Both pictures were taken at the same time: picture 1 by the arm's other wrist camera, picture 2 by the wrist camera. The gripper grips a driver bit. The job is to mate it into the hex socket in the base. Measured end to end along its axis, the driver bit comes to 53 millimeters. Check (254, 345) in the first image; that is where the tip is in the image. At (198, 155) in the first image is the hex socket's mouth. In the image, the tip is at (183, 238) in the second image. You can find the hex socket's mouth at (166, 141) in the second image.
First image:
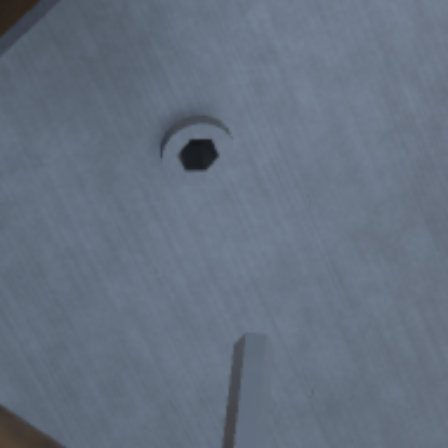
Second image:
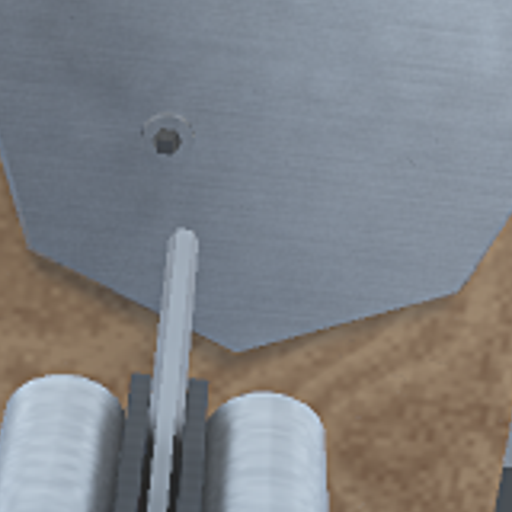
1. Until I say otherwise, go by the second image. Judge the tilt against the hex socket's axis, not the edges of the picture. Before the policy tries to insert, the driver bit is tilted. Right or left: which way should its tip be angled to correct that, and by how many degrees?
Left, 5.1 degrees

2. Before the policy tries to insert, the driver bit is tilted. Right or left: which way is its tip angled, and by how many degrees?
Right, 5.1 degrees

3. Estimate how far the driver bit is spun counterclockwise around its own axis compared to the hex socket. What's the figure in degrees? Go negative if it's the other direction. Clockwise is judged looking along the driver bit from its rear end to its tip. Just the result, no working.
3.4

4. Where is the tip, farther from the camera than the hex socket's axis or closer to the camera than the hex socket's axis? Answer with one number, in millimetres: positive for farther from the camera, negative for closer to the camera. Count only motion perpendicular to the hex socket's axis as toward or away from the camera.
-0.2

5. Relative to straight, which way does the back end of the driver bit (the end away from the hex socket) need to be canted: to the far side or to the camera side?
Camera side

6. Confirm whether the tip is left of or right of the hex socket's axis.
Right

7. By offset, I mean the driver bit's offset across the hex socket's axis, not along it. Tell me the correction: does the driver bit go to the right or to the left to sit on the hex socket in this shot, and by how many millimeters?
To the left, 2.2 millimeters
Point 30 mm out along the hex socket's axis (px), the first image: (244, 347)
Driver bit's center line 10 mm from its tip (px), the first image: (246, 428)
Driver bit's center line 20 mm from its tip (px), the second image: (171, 368)
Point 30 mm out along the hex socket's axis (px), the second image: (167, 249)
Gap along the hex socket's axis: 27.9 mm
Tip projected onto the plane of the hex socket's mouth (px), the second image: (181, 139)
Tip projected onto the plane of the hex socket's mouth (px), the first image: (209, 167)
